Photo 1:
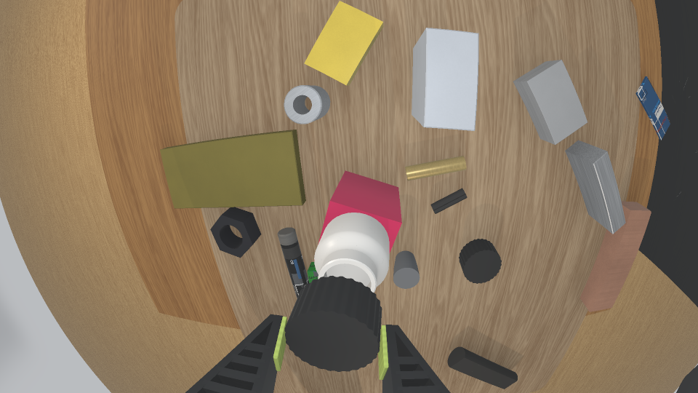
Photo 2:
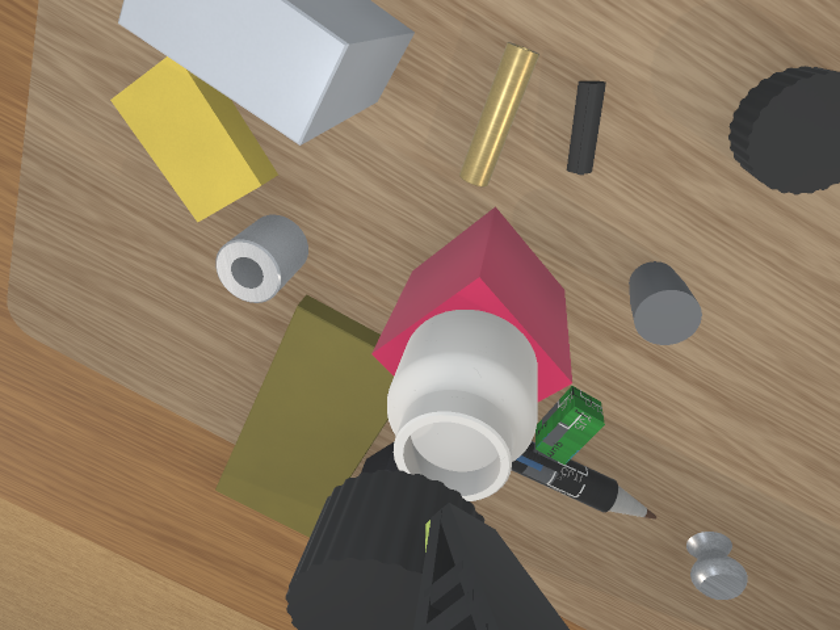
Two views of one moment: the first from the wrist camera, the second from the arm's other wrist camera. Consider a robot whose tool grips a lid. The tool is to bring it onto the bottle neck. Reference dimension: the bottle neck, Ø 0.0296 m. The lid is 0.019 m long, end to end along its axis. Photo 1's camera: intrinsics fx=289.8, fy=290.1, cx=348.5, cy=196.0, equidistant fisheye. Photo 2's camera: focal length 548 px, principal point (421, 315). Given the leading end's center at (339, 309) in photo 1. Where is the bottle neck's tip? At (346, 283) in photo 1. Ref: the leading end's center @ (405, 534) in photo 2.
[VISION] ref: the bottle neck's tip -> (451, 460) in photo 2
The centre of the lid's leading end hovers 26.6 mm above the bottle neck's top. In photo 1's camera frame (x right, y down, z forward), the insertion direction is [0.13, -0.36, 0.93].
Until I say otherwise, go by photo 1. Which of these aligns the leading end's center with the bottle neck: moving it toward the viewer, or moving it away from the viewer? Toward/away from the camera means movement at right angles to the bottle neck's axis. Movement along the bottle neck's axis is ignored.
Away
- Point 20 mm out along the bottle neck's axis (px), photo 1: (340, 310)
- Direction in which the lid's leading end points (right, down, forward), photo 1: [0.13, -0.36, 0.93]
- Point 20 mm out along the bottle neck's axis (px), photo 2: (438, 526)
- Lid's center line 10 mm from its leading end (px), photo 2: (394, 577)
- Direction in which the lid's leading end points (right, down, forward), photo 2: [0.19, -0.48, 0.86]
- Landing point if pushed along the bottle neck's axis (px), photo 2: (428, 445)
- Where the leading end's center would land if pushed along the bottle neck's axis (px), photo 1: (347, 272)
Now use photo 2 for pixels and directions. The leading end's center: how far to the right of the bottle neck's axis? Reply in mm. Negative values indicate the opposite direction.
-6
